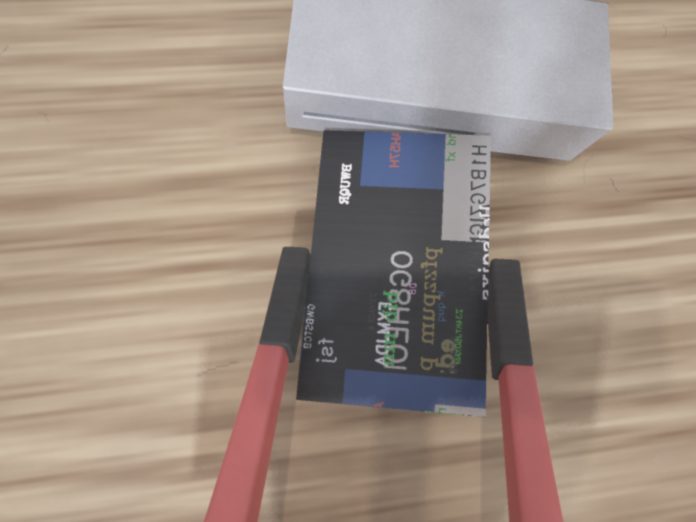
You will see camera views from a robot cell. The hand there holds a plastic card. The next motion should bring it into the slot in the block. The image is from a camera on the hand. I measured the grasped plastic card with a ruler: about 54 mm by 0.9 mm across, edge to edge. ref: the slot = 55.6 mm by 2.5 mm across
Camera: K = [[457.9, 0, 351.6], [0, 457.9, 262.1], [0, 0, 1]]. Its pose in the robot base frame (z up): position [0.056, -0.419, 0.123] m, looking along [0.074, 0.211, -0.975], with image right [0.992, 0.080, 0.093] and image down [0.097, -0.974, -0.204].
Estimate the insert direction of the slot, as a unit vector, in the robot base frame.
[0.00, 1.00, 0.00]
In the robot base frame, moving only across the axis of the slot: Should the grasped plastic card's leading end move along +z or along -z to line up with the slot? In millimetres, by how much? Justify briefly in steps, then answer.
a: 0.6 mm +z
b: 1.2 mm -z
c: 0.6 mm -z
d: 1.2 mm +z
Move right ≈ -5.3 mm, along [0.99, 0.00, 0.16]
Move farther from the camera ≈ -2.1 mm, along [0.16, 0.00, -0.99]
z: -5.3 × 0.16 + -2.1 × -0.99 = 1.2 mm
Answer: d
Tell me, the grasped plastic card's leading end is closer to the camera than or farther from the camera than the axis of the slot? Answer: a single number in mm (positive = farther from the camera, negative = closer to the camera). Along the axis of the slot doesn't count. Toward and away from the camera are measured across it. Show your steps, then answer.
Leading end at (405, 133), slot at (389, 124)
Gap along the axis ≈ 1.5 mm
Pushed straight in, it lands at (405, 128)
Its miss has a component of 3.3 px farther from the camera
Scale that way ≈ 1.56 px/mm
Offset = 3.3 / 1.56 = 2.1 mm
Answer: 2.1
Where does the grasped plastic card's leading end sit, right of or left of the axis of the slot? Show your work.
Leading end at (405, 133), slot at (389, 124)
Gap along the axis ≈ 1.5 mm
Pushed straight in, it lands at (405, 128)
Its miss has a component of 16.4 px right
Scale that way ≈ 3.09 px/mm
Offset = 16.4 / 3.09 = 5.3 mm
Answer: Right
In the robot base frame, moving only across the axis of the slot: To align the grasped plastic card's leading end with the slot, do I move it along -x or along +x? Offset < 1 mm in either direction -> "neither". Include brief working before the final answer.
Move right ≈ -5.3 mm, along [0.99, 0.00, 0.16]
Move farther from the camera ≈ -2.1 mm, along [0.16, 0.00, -0.99]
x: -5.3 × 0.99 + -2.1 × 0.16 = -5.6 mm
Answer: -x
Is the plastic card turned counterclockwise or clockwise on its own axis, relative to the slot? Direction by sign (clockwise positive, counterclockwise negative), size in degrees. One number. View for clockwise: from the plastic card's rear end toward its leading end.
-10
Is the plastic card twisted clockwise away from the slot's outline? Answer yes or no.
No
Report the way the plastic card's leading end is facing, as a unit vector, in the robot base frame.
[0.00, 1.00, 0.00]
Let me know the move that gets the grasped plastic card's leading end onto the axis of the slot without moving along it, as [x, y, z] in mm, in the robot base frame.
[-5.6, 0.0, 1.2]
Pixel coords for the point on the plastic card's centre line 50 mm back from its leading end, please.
(396, 284)
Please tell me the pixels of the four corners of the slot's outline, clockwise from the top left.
(303, 112), (474, 133), (472, 136), (303, 116)
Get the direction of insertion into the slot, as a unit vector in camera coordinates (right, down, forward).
[0.08, -0.97, 0.21]
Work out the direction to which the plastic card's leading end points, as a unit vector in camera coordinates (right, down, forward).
[0.08, -0.97, 0.21]
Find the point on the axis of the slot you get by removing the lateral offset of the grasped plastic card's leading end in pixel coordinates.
(389, 129)
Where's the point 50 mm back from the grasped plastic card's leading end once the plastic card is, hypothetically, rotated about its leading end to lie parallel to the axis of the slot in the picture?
(396, 284)
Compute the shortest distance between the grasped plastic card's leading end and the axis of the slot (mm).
5.7 mm
